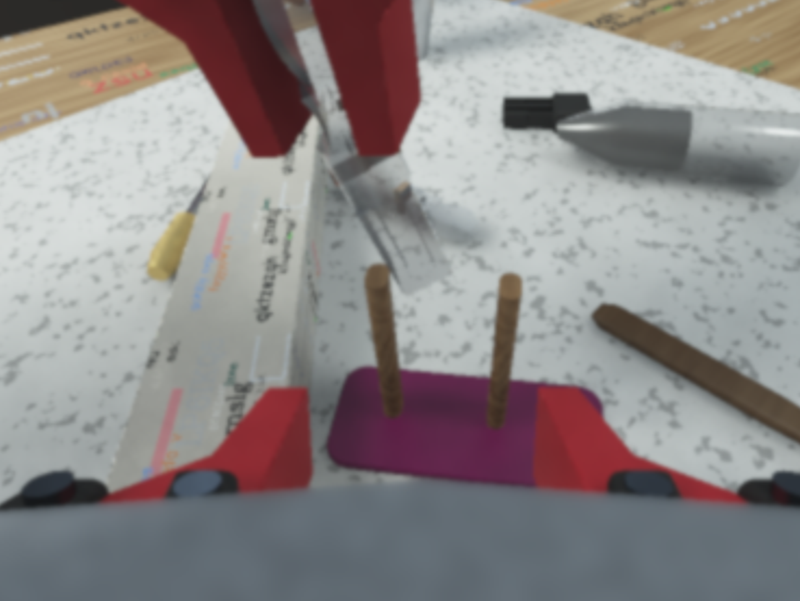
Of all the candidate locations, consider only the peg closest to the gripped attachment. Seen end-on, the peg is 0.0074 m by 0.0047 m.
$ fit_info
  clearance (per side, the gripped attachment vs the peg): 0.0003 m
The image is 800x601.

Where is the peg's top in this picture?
(376, 275)
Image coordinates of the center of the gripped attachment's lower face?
(421, 266)
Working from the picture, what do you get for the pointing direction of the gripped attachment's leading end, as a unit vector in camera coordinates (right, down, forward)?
[0.37, 0.66, 0.65]
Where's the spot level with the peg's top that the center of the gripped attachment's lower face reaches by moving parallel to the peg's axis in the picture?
(422, 275)
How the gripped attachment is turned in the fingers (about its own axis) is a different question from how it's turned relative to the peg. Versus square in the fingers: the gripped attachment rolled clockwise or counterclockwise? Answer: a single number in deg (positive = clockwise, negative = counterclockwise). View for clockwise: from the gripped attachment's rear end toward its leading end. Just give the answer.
-29
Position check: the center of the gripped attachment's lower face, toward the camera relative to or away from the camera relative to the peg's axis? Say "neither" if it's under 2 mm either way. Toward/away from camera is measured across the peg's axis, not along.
neither
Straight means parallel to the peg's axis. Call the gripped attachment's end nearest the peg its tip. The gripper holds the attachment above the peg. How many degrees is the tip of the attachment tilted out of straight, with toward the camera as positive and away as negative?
+4°
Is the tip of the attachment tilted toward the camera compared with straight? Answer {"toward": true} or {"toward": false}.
{"toward": true}
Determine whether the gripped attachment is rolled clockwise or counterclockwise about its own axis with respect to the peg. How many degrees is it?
counterclockwise, 23 deg
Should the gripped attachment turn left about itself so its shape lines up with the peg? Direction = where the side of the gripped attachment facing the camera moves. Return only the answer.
yes
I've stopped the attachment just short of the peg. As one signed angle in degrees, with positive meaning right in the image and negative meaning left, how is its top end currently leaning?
-19°
